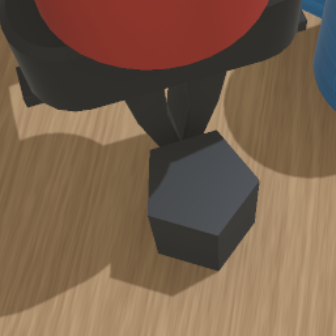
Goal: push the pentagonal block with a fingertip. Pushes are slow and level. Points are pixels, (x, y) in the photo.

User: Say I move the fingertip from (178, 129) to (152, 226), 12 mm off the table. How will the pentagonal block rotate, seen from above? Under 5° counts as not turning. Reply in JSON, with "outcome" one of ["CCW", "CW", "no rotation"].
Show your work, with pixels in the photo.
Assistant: In the photo, it goes mostly down.
The center of mass is at (200, 203). Projected to the push's height, it's at (201, 213).
The push's line passes left of the center of mass.
Pushing down, left of the center of mass, turns it counterclockwise.
Answer: {"outcome": "CCW"}
